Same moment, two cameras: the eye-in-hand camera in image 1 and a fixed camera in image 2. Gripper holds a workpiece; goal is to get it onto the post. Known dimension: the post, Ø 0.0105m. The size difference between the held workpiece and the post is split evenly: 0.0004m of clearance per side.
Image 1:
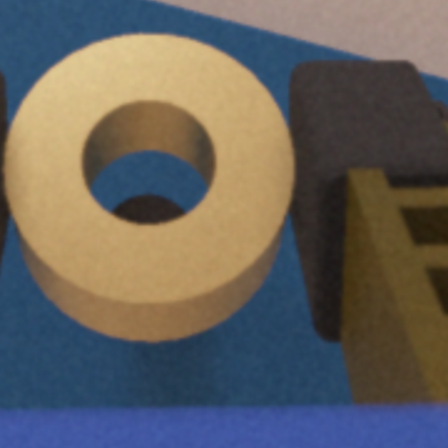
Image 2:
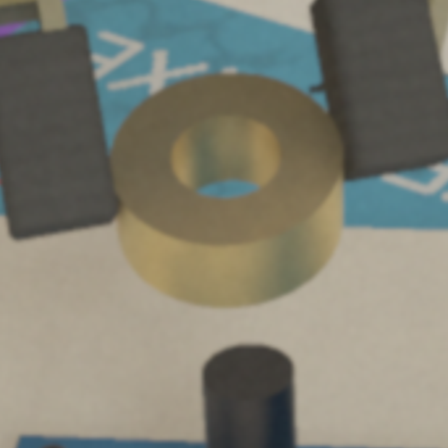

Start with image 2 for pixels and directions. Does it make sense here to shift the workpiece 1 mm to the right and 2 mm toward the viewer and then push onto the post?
Not yet. That move goes the wrong way. Tilt the workpiece's tail end 16° away from the viewer, pivoting on its bottom. Move the workpiece 1 mm to the right and 2 mm away from the viewer. Then slide it straight on.
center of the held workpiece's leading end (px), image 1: (149, 208)
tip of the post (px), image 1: (147, 244)
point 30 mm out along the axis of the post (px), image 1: (126, 214)
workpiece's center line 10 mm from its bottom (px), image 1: (148, 161)
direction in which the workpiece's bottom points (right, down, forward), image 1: [0.02, 0.54, 0.84]
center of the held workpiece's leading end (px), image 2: (230, 220)
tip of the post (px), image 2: (248, 371)
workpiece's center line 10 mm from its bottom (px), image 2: (226, 157)
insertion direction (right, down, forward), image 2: [-0.01, 0.87, 0.50]
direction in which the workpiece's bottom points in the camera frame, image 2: [-0.02, 0.69, 0.72]
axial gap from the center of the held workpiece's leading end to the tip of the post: 21 mm
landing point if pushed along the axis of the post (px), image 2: (238, 380)
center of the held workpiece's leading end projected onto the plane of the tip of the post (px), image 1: (160, 230)
